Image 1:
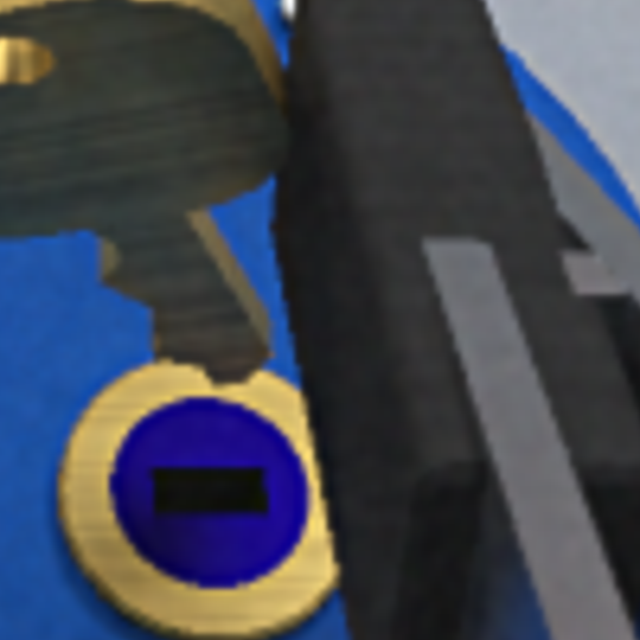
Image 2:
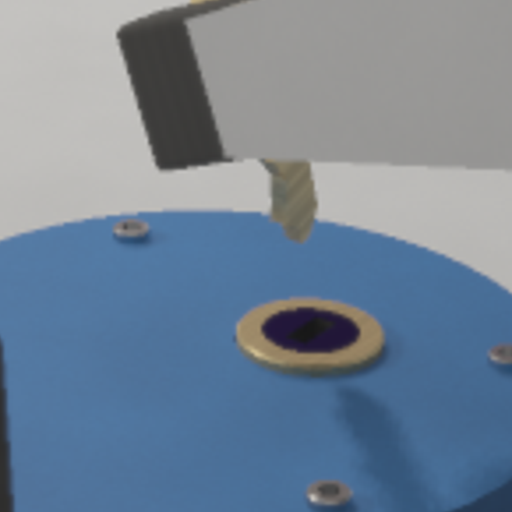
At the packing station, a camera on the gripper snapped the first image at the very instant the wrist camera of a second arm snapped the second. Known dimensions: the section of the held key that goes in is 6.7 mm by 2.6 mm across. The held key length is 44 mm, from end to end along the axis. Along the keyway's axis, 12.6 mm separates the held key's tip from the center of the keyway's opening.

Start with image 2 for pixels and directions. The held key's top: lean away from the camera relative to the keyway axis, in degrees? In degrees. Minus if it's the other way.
-19
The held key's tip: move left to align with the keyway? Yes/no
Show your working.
Bottom at (298, 236), keyway at (310, 330)
Gap along the axis ≈ 12.6 mm
Pushed straight in, it lands at (293, 324)
Its miss has a component of 17.1 px left
Scale that way ≈ 7.78 px/mm
Offset = 17.1 / 7.78 = 2.2 mm
Final answer: no
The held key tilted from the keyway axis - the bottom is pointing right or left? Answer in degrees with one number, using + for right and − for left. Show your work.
Bottom at (298, 236)
10 mm back along its center line: (286, 177)
If it were straight, that would be at (301, 163)
The difference has a component of 14.2 px left
At about 8.08 px/mm, that's 14.2 / 8.08 = 1.8 mm
Its top leans asin(1.8 / 10) = 10° that way, so its bottom points right
Final answer: +10
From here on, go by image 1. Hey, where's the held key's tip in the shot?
(228, 364)
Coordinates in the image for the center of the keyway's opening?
(209, 490)
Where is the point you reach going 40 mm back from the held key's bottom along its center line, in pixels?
(8, 26)
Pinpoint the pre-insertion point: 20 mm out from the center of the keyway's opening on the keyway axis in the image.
(246, 349)
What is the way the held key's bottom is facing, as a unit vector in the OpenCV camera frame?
[0.34, 0.56, 0.76]
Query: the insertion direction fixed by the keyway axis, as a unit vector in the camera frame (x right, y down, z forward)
[-0.02, 0.61, 0.79]
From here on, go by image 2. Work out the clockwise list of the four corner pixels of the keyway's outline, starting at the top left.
(284, 337), (316, 316), (336, 323), (305, 344)
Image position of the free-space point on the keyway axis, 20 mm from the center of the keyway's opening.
(318, 187)
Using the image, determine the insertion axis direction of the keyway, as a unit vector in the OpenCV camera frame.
[-0.05, 0.91, 0.42]
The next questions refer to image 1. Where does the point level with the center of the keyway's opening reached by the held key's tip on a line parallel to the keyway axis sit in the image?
(207, 451)
